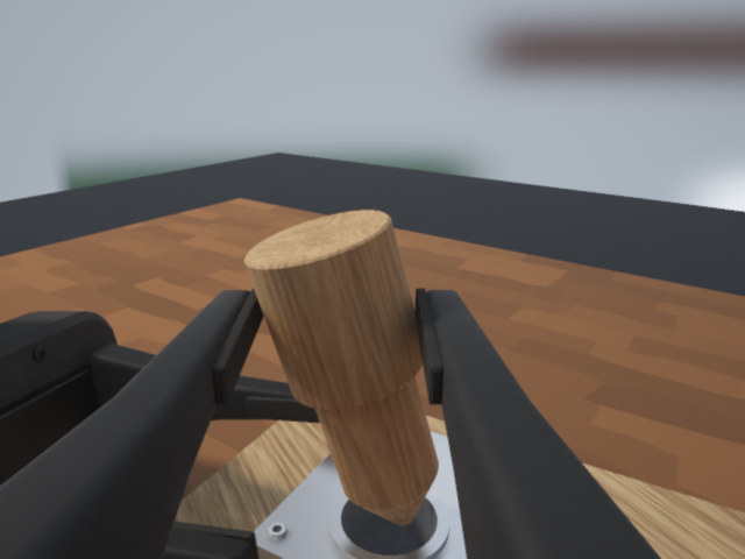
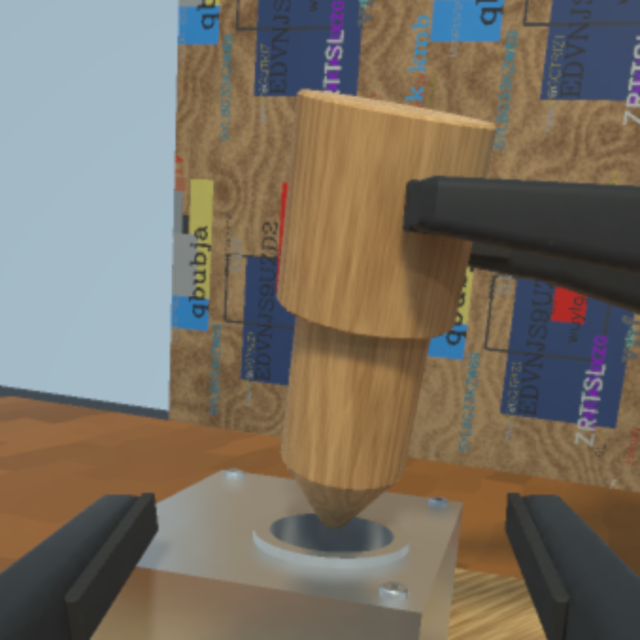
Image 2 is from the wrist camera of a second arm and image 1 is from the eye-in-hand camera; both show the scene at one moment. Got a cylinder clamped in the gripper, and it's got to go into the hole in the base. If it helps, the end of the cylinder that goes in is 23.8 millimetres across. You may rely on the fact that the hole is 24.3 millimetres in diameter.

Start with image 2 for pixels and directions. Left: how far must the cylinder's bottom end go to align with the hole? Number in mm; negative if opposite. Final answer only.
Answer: 0.1
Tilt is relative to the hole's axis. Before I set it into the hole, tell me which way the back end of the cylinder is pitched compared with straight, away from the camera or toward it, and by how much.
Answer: Toward the camera by 14°
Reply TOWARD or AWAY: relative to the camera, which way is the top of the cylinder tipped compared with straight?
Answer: TOWARD
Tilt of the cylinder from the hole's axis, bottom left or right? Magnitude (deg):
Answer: Left, 4 deg
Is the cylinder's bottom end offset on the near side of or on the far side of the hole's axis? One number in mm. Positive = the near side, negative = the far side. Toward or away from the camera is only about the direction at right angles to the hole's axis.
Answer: -3.9
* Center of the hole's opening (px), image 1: (389, 517)
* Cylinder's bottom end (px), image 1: (404, 517)
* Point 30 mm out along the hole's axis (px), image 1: (390, 415)
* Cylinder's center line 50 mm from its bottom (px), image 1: (350, 343)
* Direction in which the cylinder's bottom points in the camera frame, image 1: [0.26, 0.90, 0.34]
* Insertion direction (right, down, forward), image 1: [0.00, 0.93, 0.36]
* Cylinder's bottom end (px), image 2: (333, 521)
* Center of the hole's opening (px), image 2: (332, 531)
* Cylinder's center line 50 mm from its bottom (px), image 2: (372, 271)
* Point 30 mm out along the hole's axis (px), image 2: (344, 377)
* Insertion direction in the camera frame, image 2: [-0.09, 0.97, 0.24]
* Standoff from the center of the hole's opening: 0.8 mm
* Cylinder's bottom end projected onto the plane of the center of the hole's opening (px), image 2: (333, 525)
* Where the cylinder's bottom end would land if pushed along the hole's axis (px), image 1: (404, 520)
